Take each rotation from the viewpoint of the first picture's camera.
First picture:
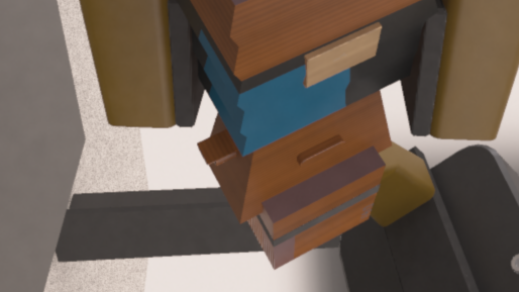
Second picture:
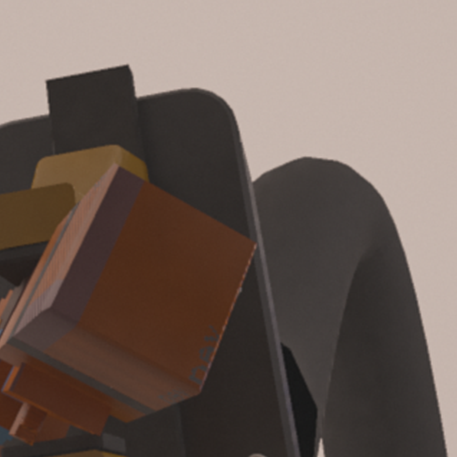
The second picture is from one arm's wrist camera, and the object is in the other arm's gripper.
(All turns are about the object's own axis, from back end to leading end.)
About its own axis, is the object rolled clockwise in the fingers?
No

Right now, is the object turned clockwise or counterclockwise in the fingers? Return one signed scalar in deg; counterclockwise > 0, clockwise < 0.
31
